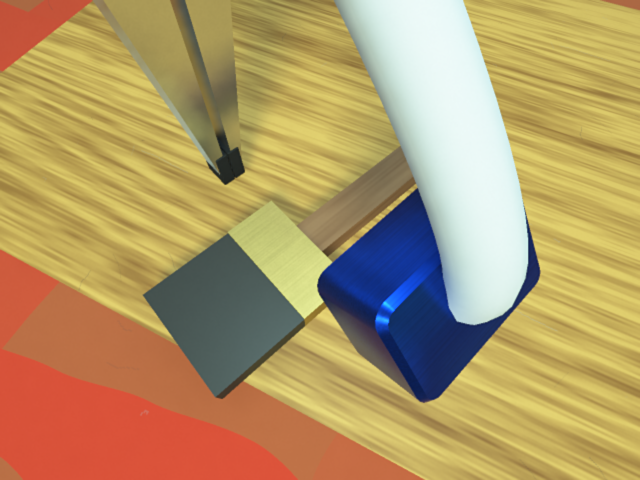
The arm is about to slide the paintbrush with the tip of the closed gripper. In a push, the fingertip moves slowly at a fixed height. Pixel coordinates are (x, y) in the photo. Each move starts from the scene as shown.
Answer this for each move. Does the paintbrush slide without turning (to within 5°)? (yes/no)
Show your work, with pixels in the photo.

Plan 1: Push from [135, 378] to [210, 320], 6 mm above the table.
Center of mass: [304, 247]
The line of the push goes through the center of mass.
That leaves almost no lever to turn it.
Answer: yes

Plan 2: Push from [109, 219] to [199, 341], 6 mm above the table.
Center of mass: [304, 247]
Looking along the push, its line passes 62 mm right of the center of mass.
Pushing on the right turns it counterclockwise.
Answer: no

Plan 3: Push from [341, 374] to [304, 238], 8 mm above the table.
Center of mass: [304, 247]
Looking along the push, its line passes 1 mm right of the center of mass.
That leaves almost no lever to turn it.
Answer: yes

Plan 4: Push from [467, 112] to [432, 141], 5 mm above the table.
Center of mass: [304, 247]
The line of the push goes through the center of mass.
That leaves almost no lever to turn it.
Answer: yes

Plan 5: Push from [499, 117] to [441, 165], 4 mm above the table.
Center of mass: [304, 247]
Looking along the push, its line passes 12 mm left of the center of mass.
The fingertip meets that side 52° from head-on, so it slides along it, and the force ends up near the center of mass.
Answer: yes

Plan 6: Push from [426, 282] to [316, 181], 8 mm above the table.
Center of mass: [304, 247]
Looking along the push, its line passes 29 mm right of the center of mass.
Pushing on the right turns it counterclockwise.
Answer: no
